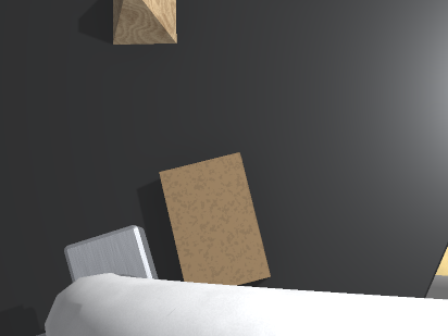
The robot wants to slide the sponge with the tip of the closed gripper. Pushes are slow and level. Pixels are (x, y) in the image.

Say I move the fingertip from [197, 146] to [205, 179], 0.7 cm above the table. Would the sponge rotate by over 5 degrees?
No
